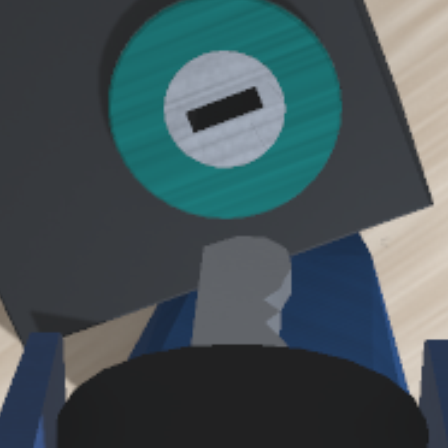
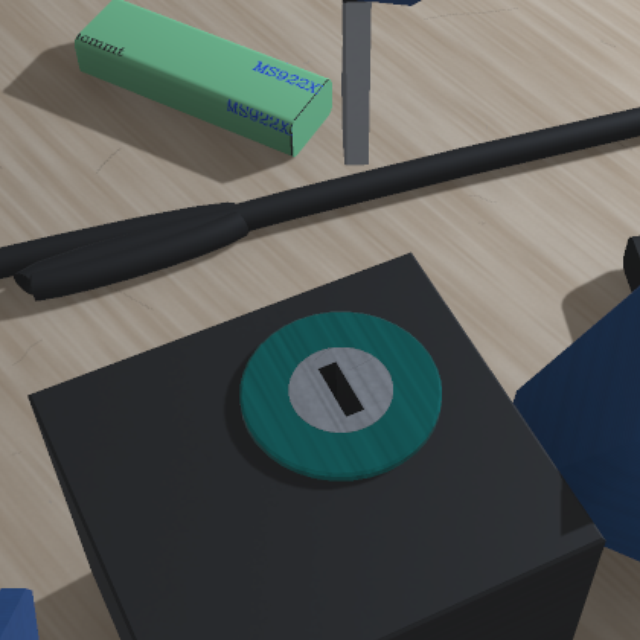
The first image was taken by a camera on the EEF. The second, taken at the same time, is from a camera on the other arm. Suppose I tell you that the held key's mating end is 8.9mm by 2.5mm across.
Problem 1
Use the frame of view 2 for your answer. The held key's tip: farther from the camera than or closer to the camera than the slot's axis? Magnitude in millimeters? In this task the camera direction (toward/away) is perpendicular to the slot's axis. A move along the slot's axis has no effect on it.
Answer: 4 mm farther
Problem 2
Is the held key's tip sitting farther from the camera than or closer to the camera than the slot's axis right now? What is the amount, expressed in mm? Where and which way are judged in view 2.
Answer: 4 mm farther
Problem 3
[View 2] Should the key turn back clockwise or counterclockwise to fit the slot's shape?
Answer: counterclockwise
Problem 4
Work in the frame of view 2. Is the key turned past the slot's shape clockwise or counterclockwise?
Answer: clockwise
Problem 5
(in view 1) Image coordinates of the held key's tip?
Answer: [250, 248]
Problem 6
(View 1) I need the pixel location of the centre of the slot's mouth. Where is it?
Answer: [224, 109]
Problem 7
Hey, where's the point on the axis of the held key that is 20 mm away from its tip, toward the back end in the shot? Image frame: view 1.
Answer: [246, 333]
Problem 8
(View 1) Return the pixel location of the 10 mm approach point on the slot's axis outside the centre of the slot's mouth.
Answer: [222, 132]
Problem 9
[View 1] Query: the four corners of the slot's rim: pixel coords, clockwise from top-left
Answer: [185, 112], [255, 85], [264, 107], [193, 133]
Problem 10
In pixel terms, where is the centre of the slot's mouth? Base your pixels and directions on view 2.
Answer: [340, 389]
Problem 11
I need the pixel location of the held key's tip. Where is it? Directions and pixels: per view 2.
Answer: [354, 155]
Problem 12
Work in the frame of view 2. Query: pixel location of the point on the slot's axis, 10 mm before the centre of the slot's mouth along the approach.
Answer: [340, 346]
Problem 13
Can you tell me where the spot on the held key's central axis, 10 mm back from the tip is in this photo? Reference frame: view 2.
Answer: [355, 90]
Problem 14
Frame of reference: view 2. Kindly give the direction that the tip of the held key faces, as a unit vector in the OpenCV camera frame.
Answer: [-0.01, 0.54, 0.84]
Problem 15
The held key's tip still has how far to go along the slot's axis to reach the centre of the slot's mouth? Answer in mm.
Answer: 42 mm
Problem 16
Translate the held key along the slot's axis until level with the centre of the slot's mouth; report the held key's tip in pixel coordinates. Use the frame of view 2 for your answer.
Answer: [354, 368]
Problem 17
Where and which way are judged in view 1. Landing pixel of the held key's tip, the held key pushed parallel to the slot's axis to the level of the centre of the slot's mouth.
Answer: [253, 127]
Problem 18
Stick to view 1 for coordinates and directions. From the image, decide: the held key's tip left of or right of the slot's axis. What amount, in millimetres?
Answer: 4 mm right
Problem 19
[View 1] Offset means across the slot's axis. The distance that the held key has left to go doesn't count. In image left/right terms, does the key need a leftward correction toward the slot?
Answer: Yes
